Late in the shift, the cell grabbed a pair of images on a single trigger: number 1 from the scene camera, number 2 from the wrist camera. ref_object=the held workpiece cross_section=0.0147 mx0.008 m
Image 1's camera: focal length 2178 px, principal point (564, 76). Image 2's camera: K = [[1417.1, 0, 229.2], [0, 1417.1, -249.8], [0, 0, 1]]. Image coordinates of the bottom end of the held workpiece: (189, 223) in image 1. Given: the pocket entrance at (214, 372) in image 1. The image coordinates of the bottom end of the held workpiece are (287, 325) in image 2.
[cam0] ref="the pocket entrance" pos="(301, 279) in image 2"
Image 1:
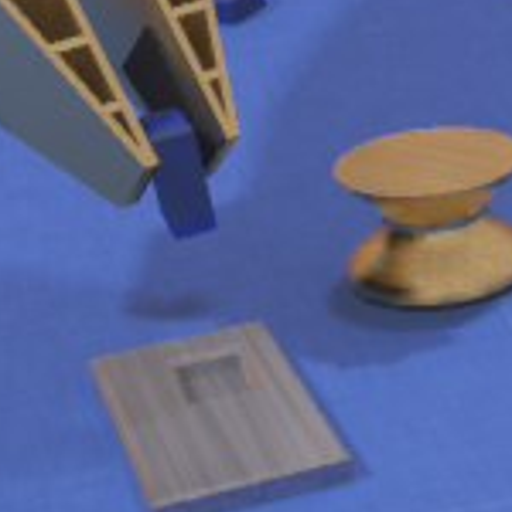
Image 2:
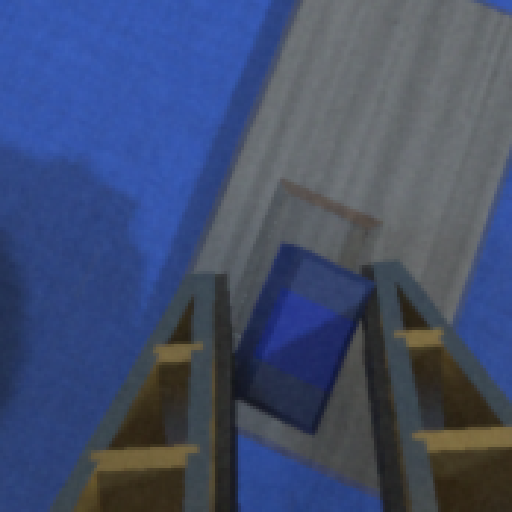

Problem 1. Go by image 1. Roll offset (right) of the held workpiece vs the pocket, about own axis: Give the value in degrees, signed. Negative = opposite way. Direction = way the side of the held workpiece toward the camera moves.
-2
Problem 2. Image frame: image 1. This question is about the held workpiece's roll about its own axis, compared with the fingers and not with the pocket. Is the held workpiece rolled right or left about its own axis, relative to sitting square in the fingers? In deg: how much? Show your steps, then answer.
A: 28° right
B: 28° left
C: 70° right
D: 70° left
Across its leading end, its midline runs from (172, 228) to (206, 218)
Square in the fingers, that would run from (175, 230) to (203, 216)
So it's rolled about 28° left
Answer: B
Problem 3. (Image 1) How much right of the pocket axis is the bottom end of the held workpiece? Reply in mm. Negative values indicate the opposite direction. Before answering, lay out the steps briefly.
Leading end at (189, 223), pocket at (214, 372)
Gap along the axis ≈ 27.9 mm
Pushed straight in, it lands at (209, 360)
Its miss has a component of 3.2 px left
Scale that way ≈ 5.49 px/mm
Offset = 3.2 / 5.49 = 0.6 mm
Answer: -0.6
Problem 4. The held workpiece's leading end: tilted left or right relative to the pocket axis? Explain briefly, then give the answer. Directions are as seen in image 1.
Leading end at (189, 223)
20 mm back along its center line: (164, 122)
If it were straight, that would be at (174, 120)
The difference has a component of 10.4 px left
At about 5.67 px/mm, that's 10.4 / 5.67 = 1.8 mm
Its back end leans asin(1.8 / 20) = 5° that way, so its leading end points right
Answer: Right
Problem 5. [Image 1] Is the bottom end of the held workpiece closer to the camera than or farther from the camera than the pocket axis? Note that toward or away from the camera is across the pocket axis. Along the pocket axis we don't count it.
Farther
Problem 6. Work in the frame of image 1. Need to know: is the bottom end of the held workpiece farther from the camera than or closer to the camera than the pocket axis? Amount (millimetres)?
Farther, 5.6 mm
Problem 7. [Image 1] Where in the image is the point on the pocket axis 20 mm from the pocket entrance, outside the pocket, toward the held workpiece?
(200, 274)
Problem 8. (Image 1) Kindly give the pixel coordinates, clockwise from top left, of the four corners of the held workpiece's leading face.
(166, 216), (200, 207), (213, 229), (178, 239)
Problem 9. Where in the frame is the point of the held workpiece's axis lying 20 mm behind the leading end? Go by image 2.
(307, 340)
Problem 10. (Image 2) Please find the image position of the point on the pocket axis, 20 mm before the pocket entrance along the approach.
(306, 276)
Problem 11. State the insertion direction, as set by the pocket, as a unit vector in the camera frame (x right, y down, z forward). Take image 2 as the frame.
[0.02, 0.37, 0.93]
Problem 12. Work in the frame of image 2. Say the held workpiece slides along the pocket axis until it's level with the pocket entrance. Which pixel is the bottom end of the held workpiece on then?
(282, 323)
